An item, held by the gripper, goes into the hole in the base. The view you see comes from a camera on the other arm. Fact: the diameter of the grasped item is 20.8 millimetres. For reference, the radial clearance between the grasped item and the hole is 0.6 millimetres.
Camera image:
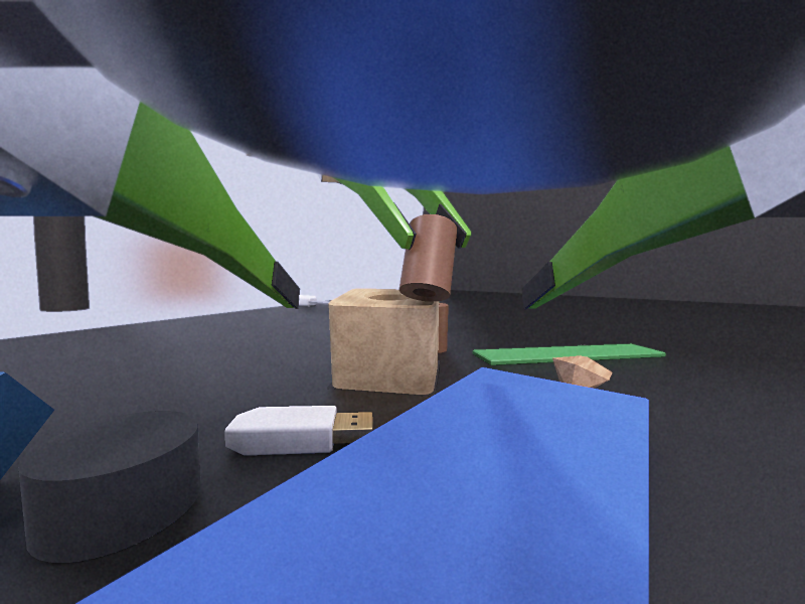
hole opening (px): (390, 295)
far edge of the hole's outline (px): (391, 291)
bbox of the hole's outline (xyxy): [367, 291, 413, 299]
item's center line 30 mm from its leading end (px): (432, 228)
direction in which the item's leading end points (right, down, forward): [-0.15, 0.94, -0.31]
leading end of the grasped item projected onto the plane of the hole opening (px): (424, 306)
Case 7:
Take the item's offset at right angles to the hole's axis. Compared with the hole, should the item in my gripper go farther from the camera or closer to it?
It should go farther from the camera.
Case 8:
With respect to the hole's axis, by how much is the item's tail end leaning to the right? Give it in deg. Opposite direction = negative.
+8.0
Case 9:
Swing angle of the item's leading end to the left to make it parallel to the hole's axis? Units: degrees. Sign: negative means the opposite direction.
-8.0
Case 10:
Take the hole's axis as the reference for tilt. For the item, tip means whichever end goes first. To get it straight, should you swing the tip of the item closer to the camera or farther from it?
farther
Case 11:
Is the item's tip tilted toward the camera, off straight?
Yes.
